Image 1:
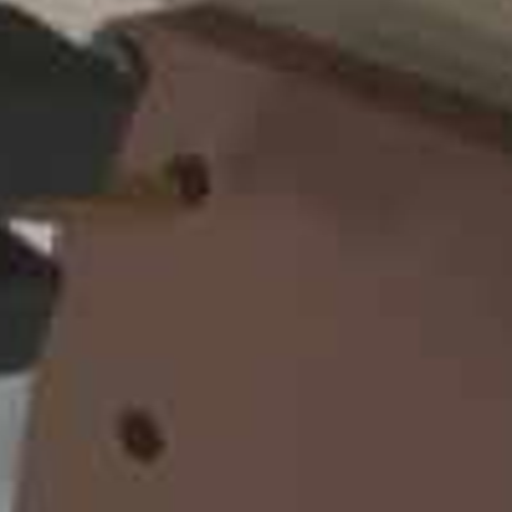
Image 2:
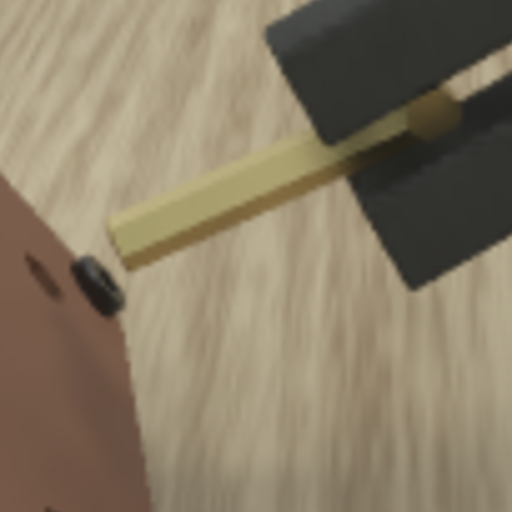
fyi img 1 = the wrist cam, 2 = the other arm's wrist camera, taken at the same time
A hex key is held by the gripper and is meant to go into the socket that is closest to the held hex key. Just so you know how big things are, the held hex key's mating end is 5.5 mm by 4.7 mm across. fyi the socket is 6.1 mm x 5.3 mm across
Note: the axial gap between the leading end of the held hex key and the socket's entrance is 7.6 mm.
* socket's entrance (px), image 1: (186, 180)
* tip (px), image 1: (162, 202)
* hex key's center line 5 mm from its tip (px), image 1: (129, 199)
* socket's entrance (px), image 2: (44, 279)
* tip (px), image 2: (115, 246)
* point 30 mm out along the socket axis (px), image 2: (305, 83)
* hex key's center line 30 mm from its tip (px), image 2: (418, 110)
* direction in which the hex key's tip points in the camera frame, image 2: [-0.91, 0.41, -0.04]
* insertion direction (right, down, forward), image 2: [-0.80, 0.60, 0.09]
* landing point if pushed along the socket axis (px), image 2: (48, 296)
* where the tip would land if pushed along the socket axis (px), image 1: (212, 186)

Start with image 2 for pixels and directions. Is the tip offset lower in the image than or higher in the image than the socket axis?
lower

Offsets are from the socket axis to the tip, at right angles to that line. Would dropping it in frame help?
No

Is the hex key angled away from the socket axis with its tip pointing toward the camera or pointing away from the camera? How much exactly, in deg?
toward, 7°

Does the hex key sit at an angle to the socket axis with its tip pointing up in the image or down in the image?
up

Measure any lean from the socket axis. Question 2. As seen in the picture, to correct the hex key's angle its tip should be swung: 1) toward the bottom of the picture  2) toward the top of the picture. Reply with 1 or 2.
1

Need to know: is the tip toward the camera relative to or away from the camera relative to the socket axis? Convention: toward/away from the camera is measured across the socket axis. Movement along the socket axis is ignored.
toward

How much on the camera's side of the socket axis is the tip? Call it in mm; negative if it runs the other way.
2.6

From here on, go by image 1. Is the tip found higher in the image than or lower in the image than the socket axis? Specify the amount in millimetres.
lower, 1.3 mm

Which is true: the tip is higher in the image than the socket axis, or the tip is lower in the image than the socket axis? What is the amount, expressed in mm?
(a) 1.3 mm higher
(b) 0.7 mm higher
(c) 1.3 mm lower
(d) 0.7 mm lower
c
